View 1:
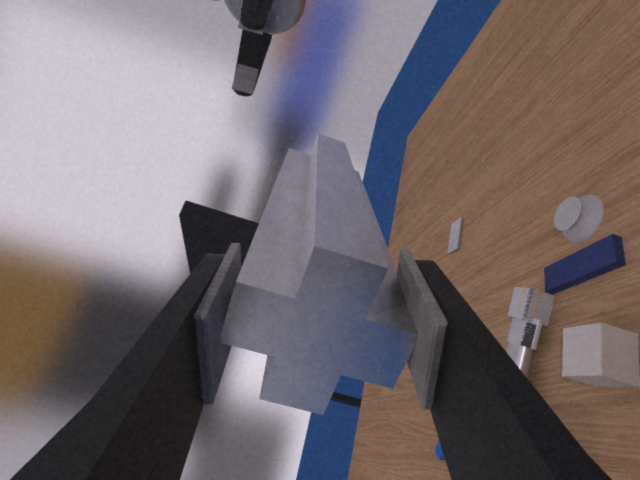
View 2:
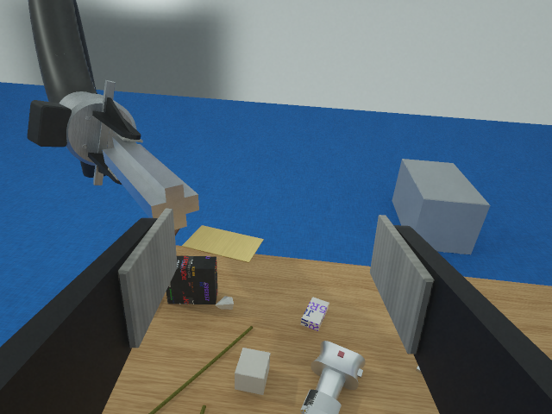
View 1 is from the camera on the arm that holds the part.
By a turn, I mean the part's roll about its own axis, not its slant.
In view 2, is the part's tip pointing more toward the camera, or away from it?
Toward

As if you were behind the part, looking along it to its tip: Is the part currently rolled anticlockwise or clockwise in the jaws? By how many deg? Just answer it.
Clockwise, 17°
